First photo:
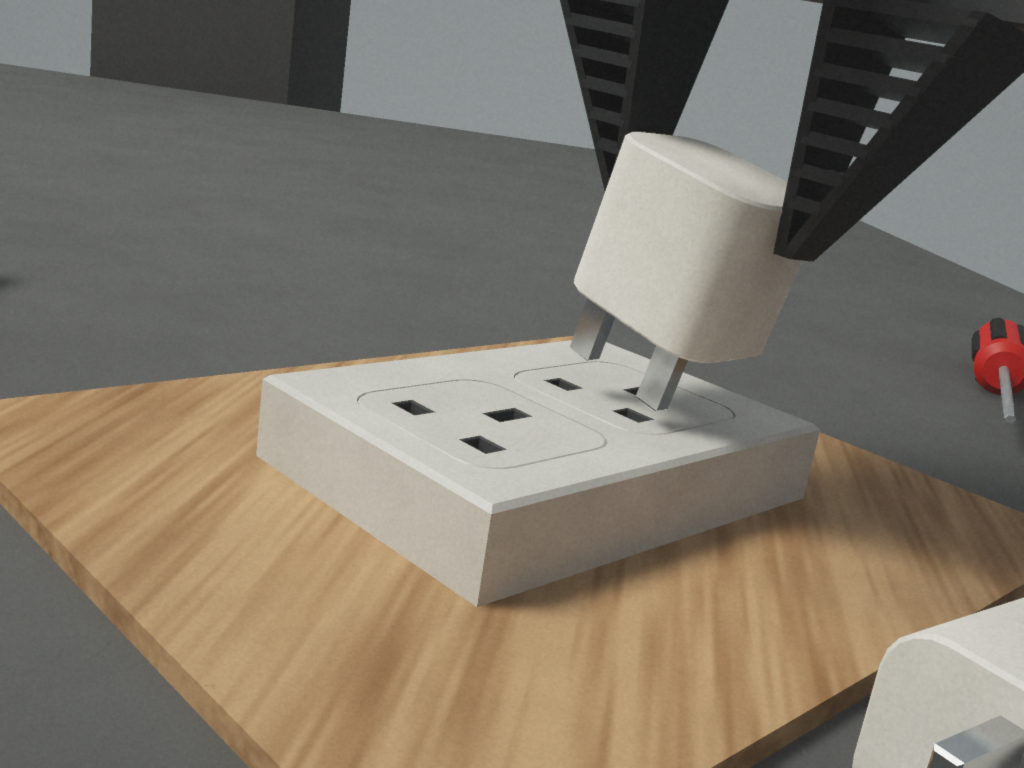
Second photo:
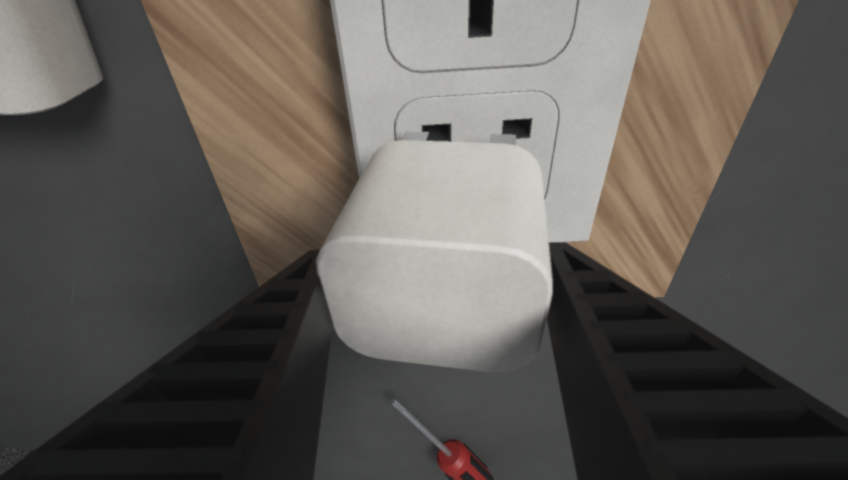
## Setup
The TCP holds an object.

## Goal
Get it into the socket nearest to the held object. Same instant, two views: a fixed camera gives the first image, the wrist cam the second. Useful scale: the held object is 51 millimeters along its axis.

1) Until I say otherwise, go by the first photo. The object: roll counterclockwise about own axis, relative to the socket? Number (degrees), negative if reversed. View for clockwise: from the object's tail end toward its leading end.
0

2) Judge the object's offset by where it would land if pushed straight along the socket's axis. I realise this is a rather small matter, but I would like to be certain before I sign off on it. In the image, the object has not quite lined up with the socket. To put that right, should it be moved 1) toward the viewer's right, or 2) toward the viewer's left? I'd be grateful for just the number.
2

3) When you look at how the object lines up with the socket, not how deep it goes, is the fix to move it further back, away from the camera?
Yes

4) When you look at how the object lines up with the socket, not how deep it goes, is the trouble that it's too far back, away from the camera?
No

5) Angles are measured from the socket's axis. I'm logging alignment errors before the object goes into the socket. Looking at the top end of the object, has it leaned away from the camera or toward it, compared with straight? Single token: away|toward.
toward

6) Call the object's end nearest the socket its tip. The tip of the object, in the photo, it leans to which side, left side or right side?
left
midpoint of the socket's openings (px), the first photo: [623, 394]
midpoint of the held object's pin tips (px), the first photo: [643, 375]
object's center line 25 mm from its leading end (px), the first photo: [682, 278]
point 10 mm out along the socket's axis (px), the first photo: [631, 354]
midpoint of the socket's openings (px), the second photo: [475, 162]
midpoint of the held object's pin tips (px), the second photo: [459, 171]
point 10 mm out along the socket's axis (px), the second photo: [480, 180]
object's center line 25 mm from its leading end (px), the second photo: [447, 227]
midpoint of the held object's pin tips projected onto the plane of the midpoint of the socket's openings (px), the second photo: [456, 159]
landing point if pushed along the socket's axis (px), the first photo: [637, 402]

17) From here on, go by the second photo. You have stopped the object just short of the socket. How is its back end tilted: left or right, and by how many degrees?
Left, 12°

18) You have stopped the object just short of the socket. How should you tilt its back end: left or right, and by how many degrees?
Right, 12°
